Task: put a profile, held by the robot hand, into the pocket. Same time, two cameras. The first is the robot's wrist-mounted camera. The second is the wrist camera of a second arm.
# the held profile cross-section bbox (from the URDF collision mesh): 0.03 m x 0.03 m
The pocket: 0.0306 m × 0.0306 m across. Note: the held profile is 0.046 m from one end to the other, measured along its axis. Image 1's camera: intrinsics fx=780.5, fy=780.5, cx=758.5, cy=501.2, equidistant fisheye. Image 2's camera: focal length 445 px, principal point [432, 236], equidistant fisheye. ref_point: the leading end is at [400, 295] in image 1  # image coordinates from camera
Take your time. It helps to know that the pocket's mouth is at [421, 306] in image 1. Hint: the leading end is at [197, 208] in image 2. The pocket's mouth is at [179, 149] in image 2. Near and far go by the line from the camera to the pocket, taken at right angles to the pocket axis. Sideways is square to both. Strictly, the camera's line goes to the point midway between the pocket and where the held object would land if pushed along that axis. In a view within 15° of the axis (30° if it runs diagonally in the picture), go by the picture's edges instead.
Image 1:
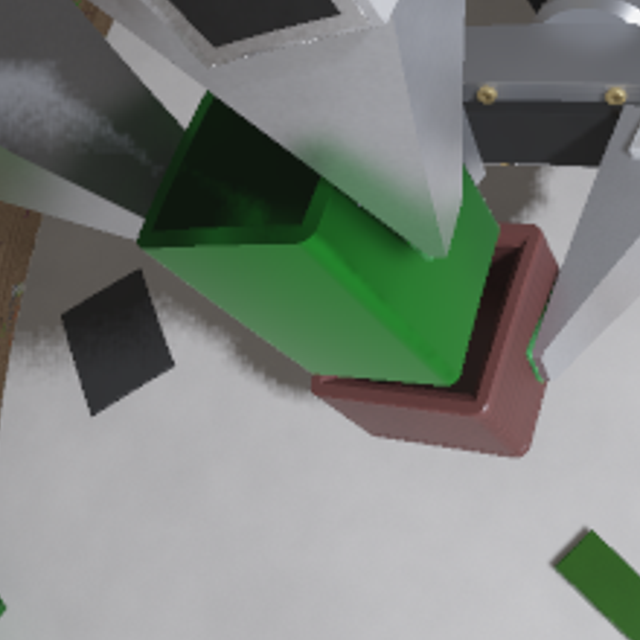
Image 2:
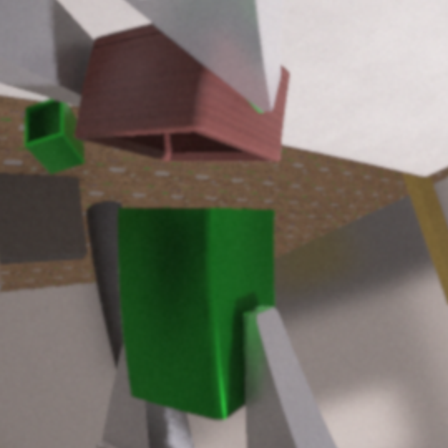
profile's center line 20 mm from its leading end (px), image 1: [347, 237]
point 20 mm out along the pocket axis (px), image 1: [374, 251]
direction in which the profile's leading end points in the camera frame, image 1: [0.00, 0.20, 0.98]
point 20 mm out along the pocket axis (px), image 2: [171, 233]
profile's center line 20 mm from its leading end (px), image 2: [198, 290]
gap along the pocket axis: 14 mm
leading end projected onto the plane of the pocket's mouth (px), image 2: [203, 152]
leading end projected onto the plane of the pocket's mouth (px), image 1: [431, 331]
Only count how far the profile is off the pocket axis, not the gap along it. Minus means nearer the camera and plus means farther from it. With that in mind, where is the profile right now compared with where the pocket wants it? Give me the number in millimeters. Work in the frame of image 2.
+1 mm
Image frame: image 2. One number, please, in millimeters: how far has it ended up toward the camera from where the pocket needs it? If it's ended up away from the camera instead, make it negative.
-1 mm
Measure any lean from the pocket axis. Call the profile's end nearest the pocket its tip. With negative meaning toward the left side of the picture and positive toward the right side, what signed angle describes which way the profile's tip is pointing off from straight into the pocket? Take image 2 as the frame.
-3°
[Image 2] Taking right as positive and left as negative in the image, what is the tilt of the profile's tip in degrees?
-3°
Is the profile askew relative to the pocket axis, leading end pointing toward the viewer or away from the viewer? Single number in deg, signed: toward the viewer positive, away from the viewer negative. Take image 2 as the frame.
1
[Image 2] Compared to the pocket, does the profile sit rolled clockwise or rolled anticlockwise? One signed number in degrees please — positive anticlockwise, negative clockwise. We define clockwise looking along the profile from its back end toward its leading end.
2
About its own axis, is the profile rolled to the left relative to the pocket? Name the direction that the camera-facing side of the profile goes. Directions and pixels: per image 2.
yes
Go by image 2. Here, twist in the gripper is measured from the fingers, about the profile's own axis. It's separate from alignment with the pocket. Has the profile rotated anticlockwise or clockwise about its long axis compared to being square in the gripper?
clockwise
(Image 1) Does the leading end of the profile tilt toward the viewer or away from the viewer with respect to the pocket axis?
away
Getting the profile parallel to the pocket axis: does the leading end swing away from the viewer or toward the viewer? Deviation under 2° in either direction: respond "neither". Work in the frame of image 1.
toward
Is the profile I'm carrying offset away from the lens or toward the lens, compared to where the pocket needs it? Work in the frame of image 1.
It's offset toward the lens.
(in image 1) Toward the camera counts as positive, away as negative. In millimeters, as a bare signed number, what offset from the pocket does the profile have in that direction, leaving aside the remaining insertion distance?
6
